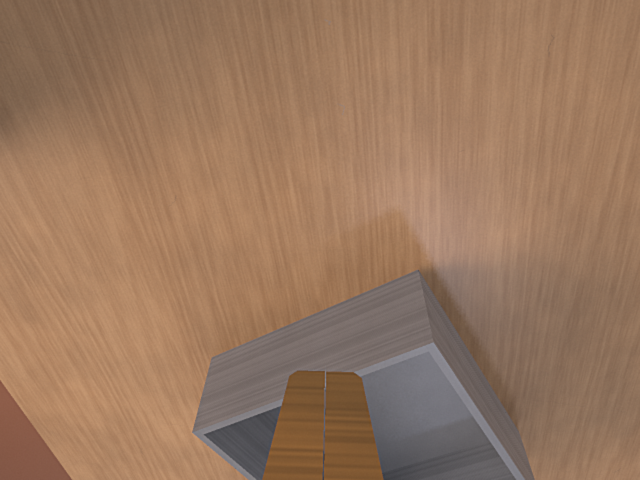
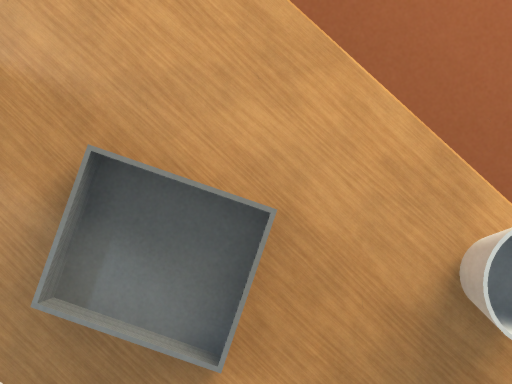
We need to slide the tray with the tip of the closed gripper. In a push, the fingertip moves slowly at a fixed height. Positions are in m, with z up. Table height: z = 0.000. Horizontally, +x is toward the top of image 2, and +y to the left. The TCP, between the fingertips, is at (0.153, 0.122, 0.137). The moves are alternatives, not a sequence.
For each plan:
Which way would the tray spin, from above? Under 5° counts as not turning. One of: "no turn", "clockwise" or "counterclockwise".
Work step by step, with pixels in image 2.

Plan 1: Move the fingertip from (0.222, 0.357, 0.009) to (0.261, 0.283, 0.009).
Center of mass: (159, 256)
Path: (37, 318) to (129, 269)
Looking along the push, its line passes 0.001 m left of the center of mass.
The fingertip meets that side 43° from head-on, so it slides along it, and the force ends up left of the center of mass.
That turns it clockwise.
Answer: clockwise

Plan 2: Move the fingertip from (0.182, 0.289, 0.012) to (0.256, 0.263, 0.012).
Center of mass: (159, 256)
Path: (121, 368) to (153, 275)
The line of the push goes through the center of mass.
That leaves almost no lever to turn it.
Answer: no turn

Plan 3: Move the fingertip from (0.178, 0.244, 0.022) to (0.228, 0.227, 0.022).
Center of mass: (159, 256)
Path: (176, 375) to (198, 312)
Looking along the push, its line passes 0.044 m right of the center of mass.
Pushing on the right turns it counterclockwise.
Answer: counterclockwise

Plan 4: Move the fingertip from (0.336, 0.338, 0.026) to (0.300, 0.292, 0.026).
Center of mass: (159, 256)
Path: (57, 175) to (114, 221)
The line of the push goes through the center of mass.
That leaves almost no lever to turn it.
Answer: no turn

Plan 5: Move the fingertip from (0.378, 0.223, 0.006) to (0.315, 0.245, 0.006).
Center of mass: (159, 256)
Path: (204, 125) to (177, 202)
Looking along the push, its line passes 0.002 m right of the center of mass.
That leaves almost no lever to turn it.
Answer: no turn

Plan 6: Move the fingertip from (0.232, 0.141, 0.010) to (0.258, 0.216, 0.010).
Center of mass: (159, 256)
Path: (305, 305) to (212, 273)
The line of the push goes through the center of mass.
That leaves almost no lever to turn it.
Answer: no turn

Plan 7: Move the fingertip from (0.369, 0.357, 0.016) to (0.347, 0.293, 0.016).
Center of mass: (159, 256)
Path: (37, 135) to (117, 162)
Looking along the push, its line passes 0.059 m left of the center of mass.
Pushing on the left turns it clockwise.
Answer: clockwise

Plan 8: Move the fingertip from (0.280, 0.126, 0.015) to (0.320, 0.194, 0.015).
Center of mass: (159, 256)
Path: (324, 245) to (240, 195)
Looking along the push, its line passes 0.074 m right of the center of mass.
Pushing on the right turns it counterclockwise.
Answer: counterclockwise
